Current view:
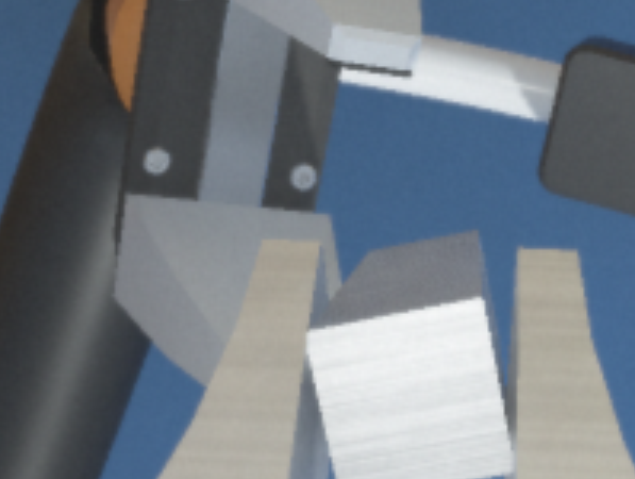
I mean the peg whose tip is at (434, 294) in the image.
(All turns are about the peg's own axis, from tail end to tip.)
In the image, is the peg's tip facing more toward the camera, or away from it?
Away
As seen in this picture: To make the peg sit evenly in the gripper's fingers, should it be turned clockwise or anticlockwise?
Clockwise
